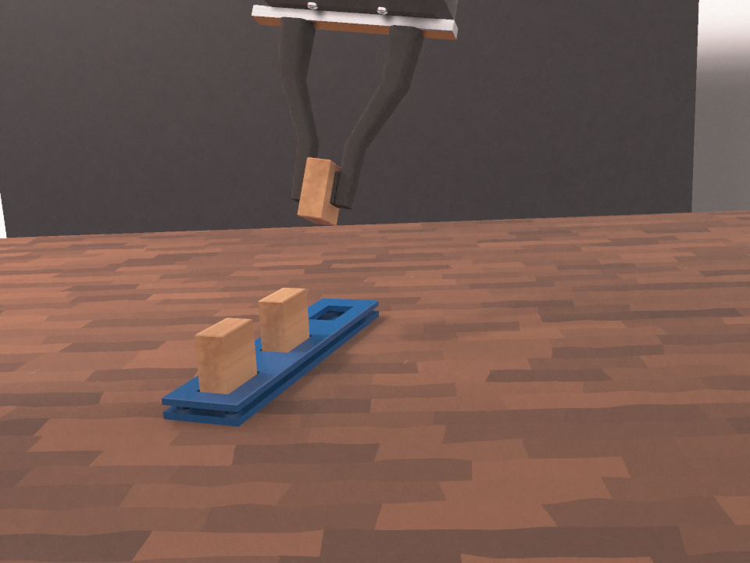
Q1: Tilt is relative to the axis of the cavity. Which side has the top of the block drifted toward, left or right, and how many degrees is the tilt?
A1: Right, 13°

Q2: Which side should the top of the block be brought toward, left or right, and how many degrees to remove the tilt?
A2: Left, 13°

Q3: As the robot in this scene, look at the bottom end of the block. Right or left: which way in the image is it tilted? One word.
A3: left

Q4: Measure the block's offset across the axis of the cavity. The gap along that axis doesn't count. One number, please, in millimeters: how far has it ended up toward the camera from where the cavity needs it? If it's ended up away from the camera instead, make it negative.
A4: +8 mm

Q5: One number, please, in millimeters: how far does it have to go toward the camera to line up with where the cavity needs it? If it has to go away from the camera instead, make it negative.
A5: -8 mm

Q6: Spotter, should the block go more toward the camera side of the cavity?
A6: No

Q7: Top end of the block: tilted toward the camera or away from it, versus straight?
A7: Away

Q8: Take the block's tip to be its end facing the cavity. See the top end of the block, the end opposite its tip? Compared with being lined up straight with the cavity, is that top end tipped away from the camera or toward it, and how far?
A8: Away from the camera, 15 degrees.

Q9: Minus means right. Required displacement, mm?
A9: -4 mm

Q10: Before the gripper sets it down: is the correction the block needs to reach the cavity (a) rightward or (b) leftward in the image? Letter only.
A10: a
